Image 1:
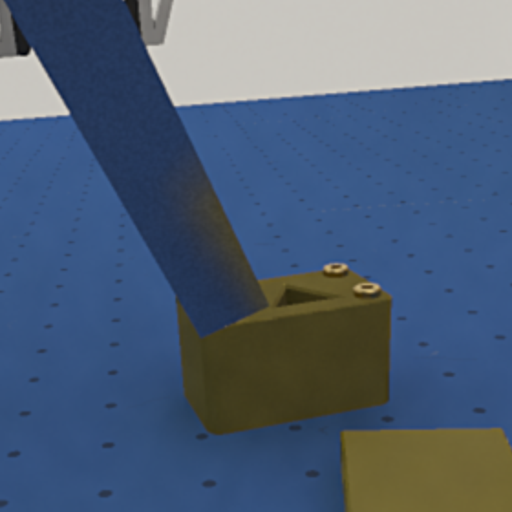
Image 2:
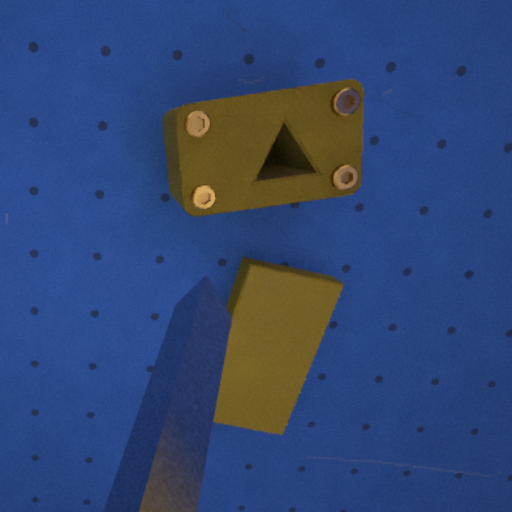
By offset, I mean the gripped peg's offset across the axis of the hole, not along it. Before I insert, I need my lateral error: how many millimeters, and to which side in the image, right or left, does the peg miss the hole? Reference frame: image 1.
15.8 mm, left
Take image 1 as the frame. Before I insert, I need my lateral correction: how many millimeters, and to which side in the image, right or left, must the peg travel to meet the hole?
15.8 mm, right
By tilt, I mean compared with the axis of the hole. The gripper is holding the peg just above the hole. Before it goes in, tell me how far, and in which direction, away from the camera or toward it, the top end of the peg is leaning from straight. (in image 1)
25 degrees, toward the camera
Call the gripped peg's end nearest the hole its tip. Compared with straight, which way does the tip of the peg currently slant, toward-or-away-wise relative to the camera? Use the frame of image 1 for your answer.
Away from the camera
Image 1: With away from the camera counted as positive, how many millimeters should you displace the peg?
39.4 mm
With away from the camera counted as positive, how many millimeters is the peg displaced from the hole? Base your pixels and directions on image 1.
-39.4 mm
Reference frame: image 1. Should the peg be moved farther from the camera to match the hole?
Yes
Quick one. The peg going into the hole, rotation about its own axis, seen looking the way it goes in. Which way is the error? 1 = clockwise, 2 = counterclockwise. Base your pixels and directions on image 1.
1
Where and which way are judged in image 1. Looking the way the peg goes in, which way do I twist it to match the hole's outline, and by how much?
Counterclockwise, 8°
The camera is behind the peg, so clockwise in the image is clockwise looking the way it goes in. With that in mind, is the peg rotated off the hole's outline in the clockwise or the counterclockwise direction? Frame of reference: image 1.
It's rotated off in the clockwise direction.
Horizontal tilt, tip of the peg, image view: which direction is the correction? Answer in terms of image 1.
Left
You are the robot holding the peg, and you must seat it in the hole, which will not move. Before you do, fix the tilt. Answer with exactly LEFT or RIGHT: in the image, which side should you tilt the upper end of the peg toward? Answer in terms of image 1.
RIGHT
